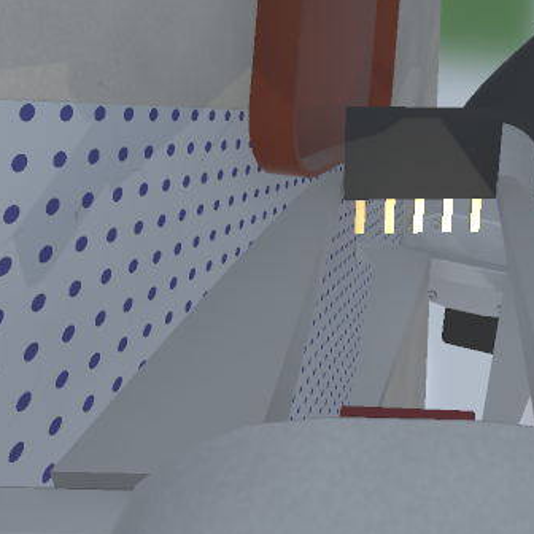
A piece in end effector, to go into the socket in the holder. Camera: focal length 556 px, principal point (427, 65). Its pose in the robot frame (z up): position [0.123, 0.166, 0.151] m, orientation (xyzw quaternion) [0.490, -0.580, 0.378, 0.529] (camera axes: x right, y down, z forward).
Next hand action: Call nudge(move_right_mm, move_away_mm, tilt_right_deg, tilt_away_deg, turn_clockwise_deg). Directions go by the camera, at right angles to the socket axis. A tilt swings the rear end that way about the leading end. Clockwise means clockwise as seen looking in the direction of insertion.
nudge(-0.1, -0.1, 0, -1, 8)
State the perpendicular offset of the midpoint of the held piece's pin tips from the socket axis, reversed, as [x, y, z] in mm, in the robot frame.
[0.0, 0.1, -0.1]
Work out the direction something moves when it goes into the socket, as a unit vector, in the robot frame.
[-1.00, 0.00, -0.01]
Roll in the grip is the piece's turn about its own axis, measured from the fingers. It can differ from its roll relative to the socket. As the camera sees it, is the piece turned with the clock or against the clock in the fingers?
against
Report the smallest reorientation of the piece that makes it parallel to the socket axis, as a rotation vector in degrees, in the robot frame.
[0, 0, 1]
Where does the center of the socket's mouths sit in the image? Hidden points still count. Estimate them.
(407, 421)
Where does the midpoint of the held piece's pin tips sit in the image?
(417, 230)
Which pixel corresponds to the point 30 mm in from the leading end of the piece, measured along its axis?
(422, 128)
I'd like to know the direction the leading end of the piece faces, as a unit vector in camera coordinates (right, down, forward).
[-0.05, 0.97, 0.22]
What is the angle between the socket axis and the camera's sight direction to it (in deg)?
43 degrees
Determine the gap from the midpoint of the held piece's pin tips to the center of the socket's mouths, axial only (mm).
65.5 mm
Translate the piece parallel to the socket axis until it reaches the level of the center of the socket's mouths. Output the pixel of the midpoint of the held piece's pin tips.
(407, 420)
